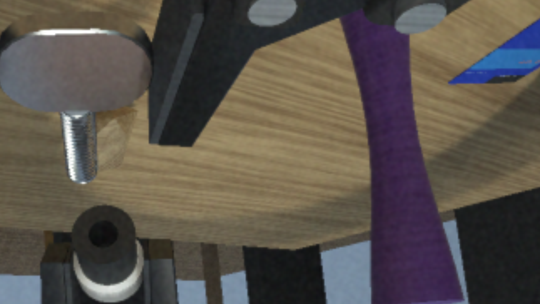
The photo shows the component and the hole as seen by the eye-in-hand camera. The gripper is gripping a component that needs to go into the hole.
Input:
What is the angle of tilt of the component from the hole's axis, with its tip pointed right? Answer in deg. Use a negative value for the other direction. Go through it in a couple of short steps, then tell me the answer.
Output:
Tip at (82, 171)
30 mm back along its center line: (73, 46)
If it were straight, that would be at (57, 63)
The difference has a component of 18.4 px right
At about 7.13 px/mm, that's 18.4 / 7.13 = 2.6 mm
Its back end leans asin(2.6 / 30) = 5° that way, so its tip points left
=> -5
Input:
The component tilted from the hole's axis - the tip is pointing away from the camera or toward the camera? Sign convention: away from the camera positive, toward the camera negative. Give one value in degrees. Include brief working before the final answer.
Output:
If it were straight, the component would be seen about 30° from end-on
It's seen about 35° from end-on
Its back end leans 35 - 30 = 5° away from the camera, so its tip points toward the camera
=> -5
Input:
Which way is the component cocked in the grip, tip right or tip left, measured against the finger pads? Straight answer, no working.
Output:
Right
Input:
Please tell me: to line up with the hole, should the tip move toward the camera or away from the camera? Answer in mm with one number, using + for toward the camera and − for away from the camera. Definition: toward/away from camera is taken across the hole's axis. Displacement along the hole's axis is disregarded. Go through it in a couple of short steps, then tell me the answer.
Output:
Tip at (82, 171), hole at (103, 234)
Gap along the axis ≈ 24.0 mm
Pushed straight in, it lands at (94, 225)
Its miss has a component of 10.6 px away from the camera
Scale that way ≈ 4.14 px/mm
Offset = 10.6 / 4.14 = 2.6 mm
=> 2.6
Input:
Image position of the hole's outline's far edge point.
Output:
(100, 220)
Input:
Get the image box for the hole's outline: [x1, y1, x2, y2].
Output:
[88, 220, 118, 247]
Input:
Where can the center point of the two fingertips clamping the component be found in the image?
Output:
(73, 98)
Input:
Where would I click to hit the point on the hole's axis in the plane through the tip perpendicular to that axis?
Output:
(92, 181)
